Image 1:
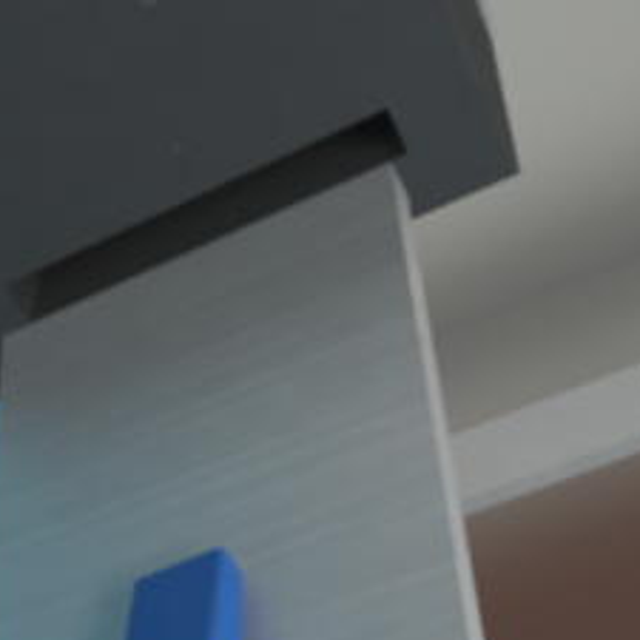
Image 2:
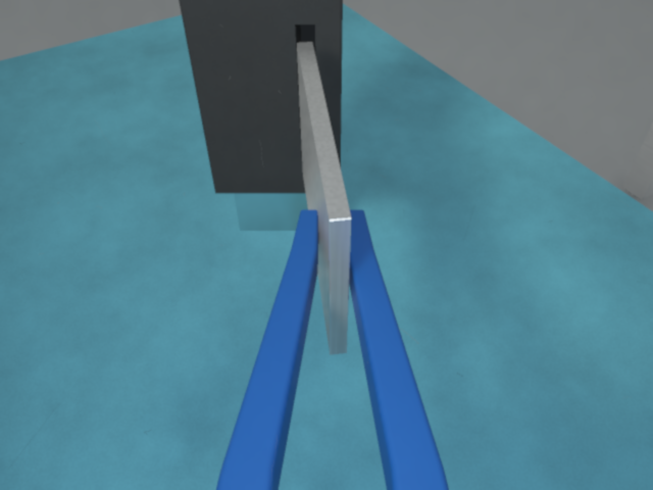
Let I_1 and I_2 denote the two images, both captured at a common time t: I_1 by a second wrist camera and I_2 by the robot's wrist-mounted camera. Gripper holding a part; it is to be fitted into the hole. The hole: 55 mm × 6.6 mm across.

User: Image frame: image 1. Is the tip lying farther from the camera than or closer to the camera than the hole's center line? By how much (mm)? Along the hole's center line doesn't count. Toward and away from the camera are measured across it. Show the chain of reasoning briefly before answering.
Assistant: Image 1: tip at (197, 267), hole at (198, 221)
Image 2: tip at (307, 113), hole at (307, 97)
Let g be the gap along the axis, d the offset away from image 1's camera, and s the offset to the right in image 1
s ≈ 0.2 mm
In image 1 it looks 5.4 mm out along the axis: 0.49 g + 0.87 d = 5.4
In image 2 it looks 0.1 mm across the axis (right is positive): 0.89 d + 0.45 s = 0.1
Solving: g = 11.0 mm, d = 0.0 mm
Final answer: 0.0 mm

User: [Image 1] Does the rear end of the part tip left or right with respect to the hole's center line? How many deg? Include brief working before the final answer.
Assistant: Tip at (197, 267)
30 mm back along its center line: (203, 435)
If it were straight, that would be at (187, 411)
The difference has a component of 17.7 px right
At about 9.03 px/mm, that's 17.7 / 9.03 = 2.0 mm
Its rear end leans asin(2.0 / 30) = 4° that way, so its tip points left
Final answer: right, 4°

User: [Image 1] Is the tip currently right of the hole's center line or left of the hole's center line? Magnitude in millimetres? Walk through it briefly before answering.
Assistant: Tip at (197, 267), hole at (198, 221)
Gap along the axis ≈ 10.8 mm
Pushed straight in, it lands at (200, 222)
Its miss has a component of 1.6 px right
Scale that way ≈ 7.84 px/mm
Offset = 1.6 / 7.84 = 0.2 mm
Final answer: right, 0.2 mm

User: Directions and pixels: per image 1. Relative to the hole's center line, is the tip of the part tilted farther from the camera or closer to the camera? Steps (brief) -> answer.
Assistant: If it were straight, the part would be seen about 31° from end-on
It's seen about 37° from end-on
Its rear end leans 37 - 31 = 6° farther from the camera, so its tip points closer to the camera
Final answer: closer
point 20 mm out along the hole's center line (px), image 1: (192, 307)
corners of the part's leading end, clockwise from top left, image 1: (3, 335), (390, 161), (406, 193), (24, 361)
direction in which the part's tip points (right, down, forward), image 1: [-0.03, -0.78, 0.62]
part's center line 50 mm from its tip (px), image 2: (324, 209)
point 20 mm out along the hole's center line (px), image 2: (305, 129)
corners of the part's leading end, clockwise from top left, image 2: (296, 42), (312, 41), (315, 172), (302, 173)
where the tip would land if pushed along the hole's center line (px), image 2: (307, 96)

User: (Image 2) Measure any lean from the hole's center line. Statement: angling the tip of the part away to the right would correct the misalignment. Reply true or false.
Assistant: true

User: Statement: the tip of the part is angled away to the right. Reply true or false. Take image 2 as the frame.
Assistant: false
